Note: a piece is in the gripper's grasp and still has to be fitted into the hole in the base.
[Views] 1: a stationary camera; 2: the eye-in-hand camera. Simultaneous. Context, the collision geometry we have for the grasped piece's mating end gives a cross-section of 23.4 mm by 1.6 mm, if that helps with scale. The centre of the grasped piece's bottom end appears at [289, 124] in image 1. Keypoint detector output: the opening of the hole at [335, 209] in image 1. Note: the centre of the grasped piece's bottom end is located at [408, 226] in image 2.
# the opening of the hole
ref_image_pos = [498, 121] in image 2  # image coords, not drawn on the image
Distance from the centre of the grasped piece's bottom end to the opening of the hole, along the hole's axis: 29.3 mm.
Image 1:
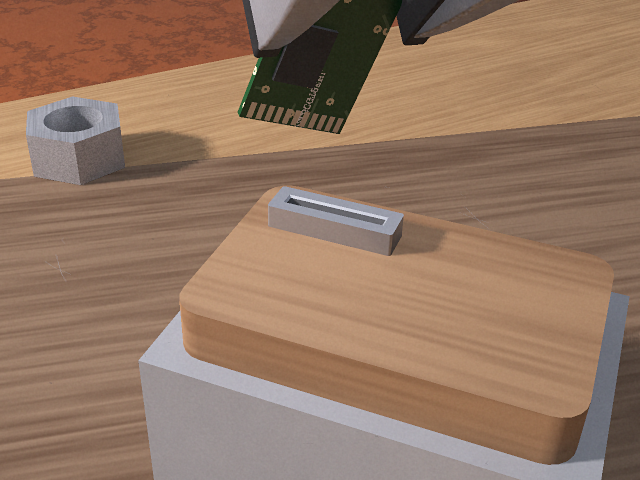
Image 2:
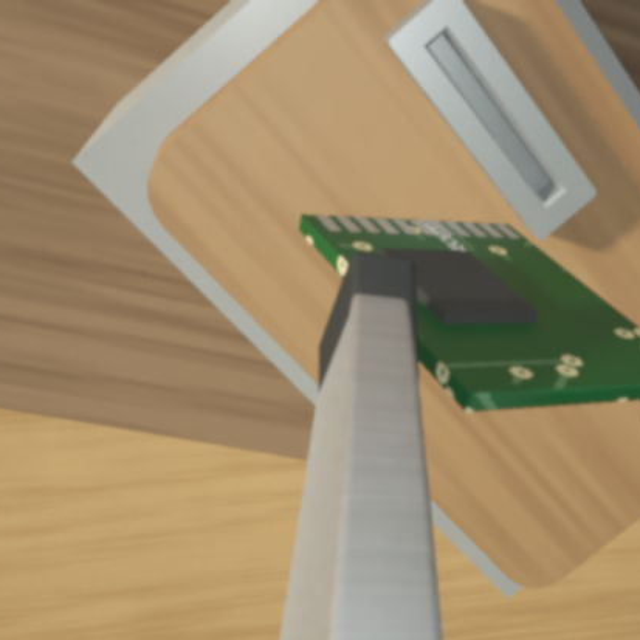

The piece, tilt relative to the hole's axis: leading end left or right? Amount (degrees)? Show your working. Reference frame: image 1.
Leading end at [289, 124]
20 mm back along its center line: [326, 39]
If it were straight, that would be at [290, 32]
The difference has a component of 36.3 px right
At about 5.13 px/mm, that's 36.3 / 5.13 = 7.1 mm
Its tail end leans asin(7.1 / 20) = 21° that way, so its leading end points left
So: Left, 21 degrees
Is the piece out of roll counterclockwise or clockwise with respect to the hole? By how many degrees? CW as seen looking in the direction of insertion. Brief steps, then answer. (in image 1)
Across its leading end, its midline runs from [238, 115] to [338, 132]
Matched to the hole, that would run from [241, 96] to [338, 151]
So it's rolled about 41° counterclockwise
So: Counterclockwise, 41 degrees
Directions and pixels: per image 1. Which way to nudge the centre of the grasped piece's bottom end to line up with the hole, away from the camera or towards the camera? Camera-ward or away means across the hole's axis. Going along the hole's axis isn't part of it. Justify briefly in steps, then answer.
Image 1: leading end at [289, 124], hole at [335, 209]
Image 2: leading end at [408, 226], hole at [498, 121]
Let g be the gap along the axis, d the offset away from image 1's camera, and s the offset to the right in image 1
s ≈ -10.7 mm
In image 1 it looks 17.3 mm out along the axis: 0.84 g + 0.54 d + 0.02 s = 17.3
In image 2 it looks 13.2 mm across the axis (down is positive): -1.0 d - 0.02 s = 13.2
Solving: g = 29.2 mm, d = -13.0 mm
So: Away
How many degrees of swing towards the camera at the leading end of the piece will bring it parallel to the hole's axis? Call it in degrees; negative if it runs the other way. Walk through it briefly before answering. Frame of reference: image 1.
If it were straight, the piece would be seen about 63° from end-on
It's seen about 63° from end-on
Its tail end leans 63 - 63 = 0°
So: 0
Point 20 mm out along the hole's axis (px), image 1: [338, 135]
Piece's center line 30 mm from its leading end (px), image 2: [570, 373]
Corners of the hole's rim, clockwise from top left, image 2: [429, 46], [446, 31], [561, 190], [545, 203]
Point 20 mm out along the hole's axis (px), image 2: [539, 147]
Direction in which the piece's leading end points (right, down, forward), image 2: [-0.50, -0.55, 0.67]
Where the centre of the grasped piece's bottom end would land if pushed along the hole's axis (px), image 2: [374, 171]
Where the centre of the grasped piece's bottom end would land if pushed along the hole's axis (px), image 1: [289, 239]
